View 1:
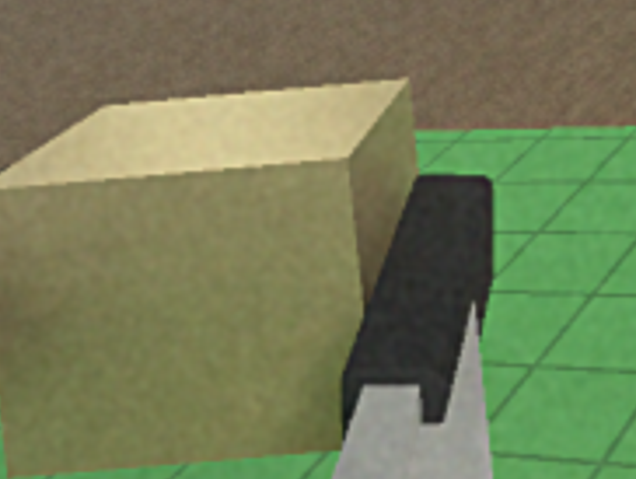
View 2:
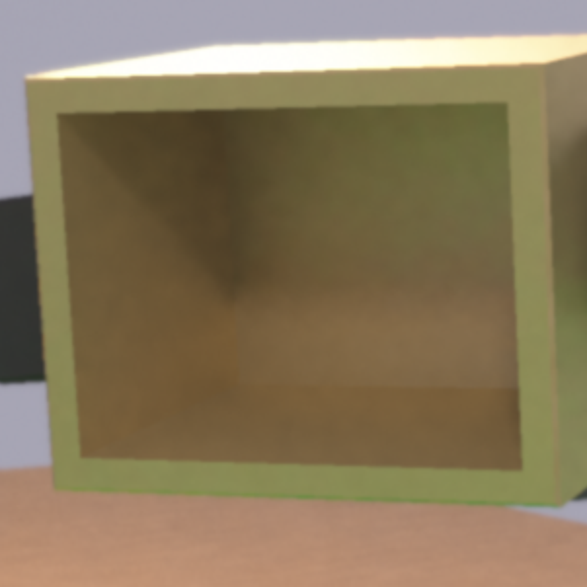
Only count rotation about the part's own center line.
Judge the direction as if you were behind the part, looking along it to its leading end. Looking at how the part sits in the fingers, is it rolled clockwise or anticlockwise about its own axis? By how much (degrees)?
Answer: 6.3 degrees anticlockwise
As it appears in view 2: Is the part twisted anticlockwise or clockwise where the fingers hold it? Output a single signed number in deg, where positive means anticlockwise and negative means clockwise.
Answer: -6.3
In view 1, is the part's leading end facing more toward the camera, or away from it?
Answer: away
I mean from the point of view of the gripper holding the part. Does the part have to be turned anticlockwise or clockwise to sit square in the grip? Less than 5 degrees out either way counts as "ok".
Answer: clockwise
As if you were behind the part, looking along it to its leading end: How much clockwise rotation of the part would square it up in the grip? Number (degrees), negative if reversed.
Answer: 6.3
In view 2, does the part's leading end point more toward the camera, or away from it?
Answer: toward
